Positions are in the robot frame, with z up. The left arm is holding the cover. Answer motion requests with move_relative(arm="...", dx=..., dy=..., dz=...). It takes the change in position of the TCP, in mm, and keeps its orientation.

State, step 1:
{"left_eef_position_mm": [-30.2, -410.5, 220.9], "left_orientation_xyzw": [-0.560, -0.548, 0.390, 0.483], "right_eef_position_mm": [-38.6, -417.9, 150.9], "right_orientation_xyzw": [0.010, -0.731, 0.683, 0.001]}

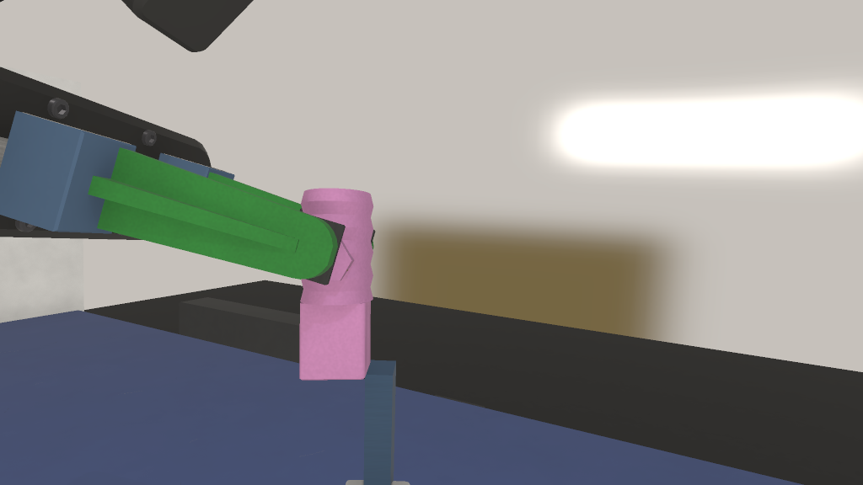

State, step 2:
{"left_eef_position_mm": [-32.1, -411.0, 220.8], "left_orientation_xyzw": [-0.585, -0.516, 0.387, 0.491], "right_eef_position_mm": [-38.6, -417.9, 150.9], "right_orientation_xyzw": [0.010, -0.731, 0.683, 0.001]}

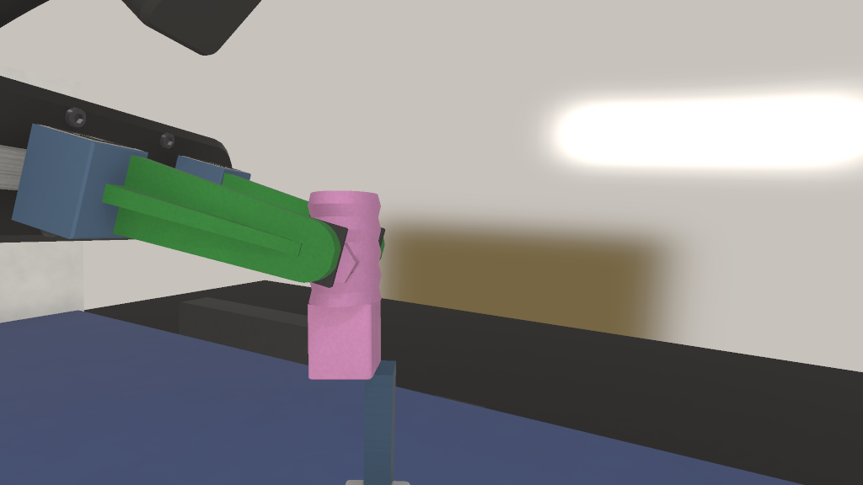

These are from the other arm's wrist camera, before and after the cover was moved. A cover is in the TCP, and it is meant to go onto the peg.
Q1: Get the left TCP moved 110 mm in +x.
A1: move_relative(arm="left", dx=110.0, dy=0.0, dz=0.0)
